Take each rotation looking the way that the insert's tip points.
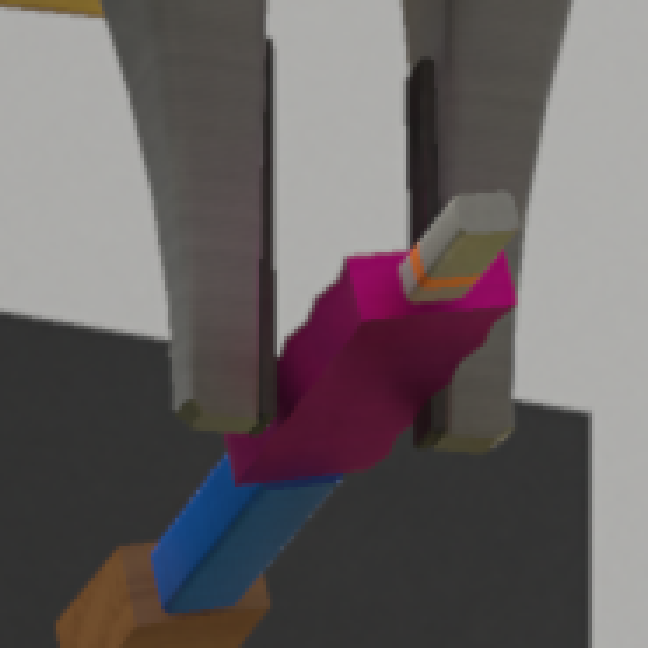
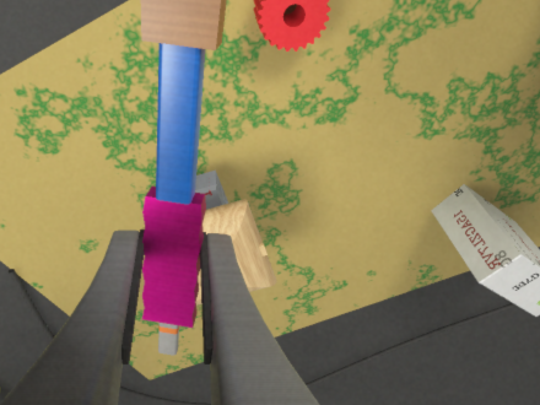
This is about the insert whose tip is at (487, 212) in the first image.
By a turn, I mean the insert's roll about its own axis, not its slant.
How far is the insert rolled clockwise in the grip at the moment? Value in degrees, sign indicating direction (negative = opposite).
11.9
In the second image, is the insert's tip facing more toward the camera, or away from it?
Away
